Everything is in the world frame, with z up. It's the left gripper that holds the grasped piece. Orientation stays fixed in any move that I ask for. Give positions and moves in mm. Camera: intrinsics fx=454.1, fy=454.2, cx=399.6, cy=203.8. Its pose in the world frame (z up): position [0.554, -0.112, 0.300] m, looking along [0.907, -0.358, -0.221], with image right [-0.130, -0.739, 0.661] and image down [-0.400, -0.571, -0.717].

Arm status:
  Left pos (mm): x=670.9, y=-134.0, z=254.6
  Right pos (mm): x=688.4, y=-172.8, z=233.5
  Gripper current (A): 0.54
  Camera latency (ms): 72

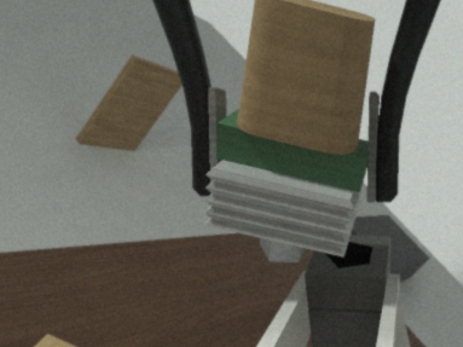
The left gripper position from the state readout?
x=670.9, y=-134.0, z=254.6
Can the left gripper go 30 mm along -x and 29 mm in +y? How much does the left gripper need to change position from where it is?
x=-30.0, y=29.0, z=0.0
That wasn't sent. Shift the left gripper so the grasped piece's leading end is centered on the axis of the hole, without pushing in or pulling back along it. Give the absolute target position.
x=677.4, y=-148.5, z=268.1
